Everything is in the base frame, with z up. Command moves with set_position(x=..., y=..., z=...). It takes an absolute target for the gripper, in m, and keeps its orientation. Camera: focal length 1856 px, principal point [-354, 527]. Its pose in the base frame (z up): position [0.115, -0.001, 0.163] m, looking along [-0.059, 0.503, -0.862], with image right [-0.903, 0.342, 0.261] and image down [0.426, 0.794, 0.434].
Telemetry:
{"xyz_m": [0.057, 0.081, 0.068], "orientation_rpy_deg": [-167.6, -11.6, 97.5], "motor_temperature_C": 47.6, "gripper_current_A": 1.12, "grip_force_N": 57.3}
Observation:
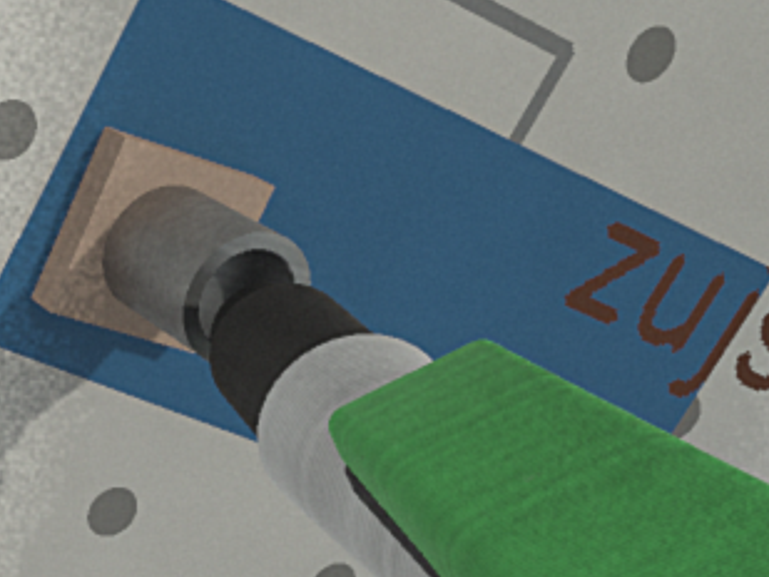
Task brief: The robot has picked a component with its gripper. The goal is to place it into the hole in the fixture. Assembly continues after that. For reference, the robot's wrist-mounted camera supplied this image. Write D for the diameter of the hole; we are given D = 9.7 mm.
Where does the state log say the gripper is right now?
[0.057, 0.081, 0.068]

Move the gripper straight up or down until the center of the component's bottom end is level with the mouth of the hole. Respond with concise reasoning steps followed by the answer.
Now at [0.057, 0.081, 0.068]
Move by [0.000, 0.000, -0.003]
x: 0.057 + 0.000 = 0.057
y: 0.081 + 0.000 = 0.081
z: 0.068 - 0.003 = 0.065
Answer: set_position(x=0.057, y=0.081, z=0.065)
